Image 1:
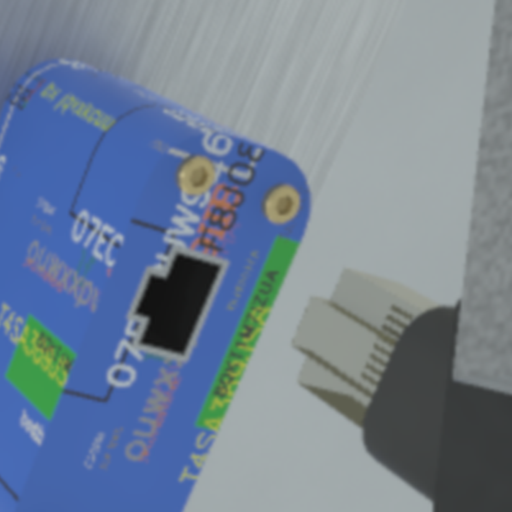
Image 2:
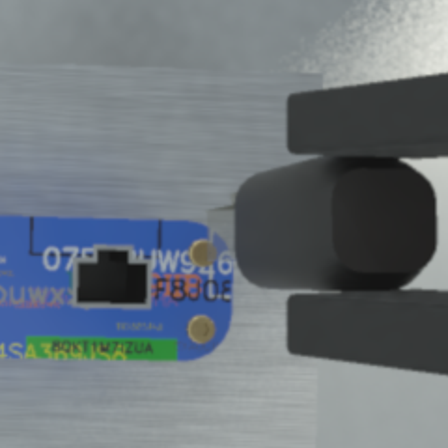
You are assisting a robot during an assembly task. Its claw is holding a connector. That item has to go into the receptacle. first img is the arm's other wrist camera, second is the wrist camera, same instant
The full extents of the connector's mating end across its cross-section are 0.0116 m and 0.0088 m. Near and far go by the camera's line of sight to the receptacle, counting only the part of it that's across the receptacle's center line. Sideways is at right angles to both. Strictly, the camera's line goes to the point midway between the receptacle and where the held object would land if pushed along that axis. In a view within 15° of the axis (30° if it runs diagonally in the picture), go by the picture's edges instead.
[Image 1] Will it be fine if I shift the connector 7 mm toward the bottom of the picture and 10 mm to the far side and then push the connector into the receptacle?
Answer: No. Swing the connector's tail end 2 deg to the far side, pivoting on its tip. Then make that move, and push it straight in.
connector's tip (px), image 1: [346, 331]
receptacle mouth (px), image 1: [180, 304]
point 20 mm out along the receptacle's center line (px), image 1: [267, 366]
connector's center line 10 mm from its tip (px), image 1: [407, 369]
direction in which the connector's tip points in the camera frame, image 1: [-0.33, -0.41, 0.85]
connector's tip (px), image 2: [249, 235]
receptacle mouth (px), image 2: [112, 283]
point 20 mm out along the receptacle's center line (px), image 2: [141, 288]
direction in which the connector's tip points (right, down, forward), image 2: [-0.06, 0.05, 1.00]
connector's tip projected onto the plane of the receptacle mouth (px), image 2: [169, 235]
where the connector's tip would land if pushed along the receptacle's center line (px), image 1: [154, 212]
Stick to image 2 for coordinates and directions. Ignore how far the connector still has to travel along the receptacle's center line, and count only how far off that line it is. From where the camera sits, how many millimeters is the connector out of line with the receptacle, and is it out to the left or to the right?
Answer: 10 mm, to the right
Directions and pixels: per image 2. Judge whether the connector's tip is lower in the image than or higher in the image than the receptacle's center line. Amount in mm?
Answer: higher, 8 mm
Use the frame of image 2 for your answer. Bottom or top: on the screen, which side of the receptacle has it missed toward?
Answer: top
